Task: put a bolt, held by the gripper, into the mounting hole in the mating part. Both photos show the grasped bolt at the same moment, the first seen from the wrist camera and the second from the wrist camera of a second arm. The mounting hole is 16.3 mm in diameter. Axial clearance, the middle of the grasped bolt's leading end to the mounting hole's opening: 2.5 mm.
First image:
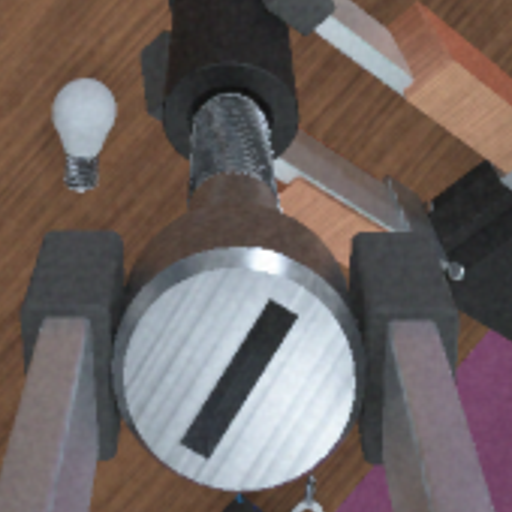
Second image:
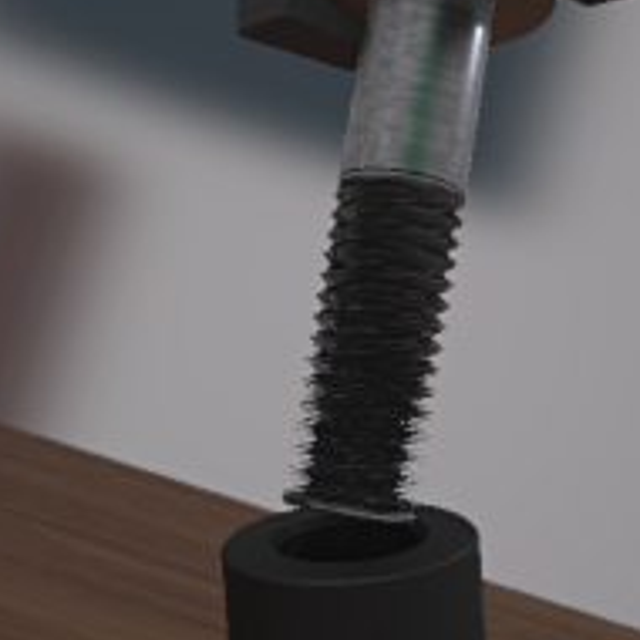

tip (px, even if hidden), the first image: (230, 128)
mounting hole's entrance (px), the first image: (230, 120)
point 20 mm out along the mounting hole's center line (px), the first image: (230, 190)
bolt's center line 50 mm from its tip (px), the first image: (234, 254)
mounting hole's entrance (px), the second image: (349, 535)
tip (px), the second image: (347, 514)
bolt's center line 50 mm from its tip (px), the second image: (415, 104)
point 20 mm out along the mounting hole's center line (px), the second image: (335, 361)
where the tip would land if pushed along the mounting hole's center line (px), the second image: (349, 535)
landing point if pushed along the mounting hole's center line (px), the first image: (230, 120)
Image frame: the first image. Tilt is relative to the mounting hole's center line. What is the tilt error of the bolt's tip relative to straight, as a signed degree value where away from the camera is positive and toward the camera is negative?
+19.0°
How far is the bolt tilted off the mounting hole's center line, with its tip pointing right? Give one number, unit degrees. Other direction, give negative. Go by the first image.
-0.5
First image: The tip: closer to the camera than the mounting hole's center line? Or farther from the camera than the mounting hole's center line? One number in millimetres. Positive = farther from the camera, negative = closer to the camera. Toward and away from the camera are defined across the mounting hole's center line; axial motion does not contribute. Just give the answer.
0.0
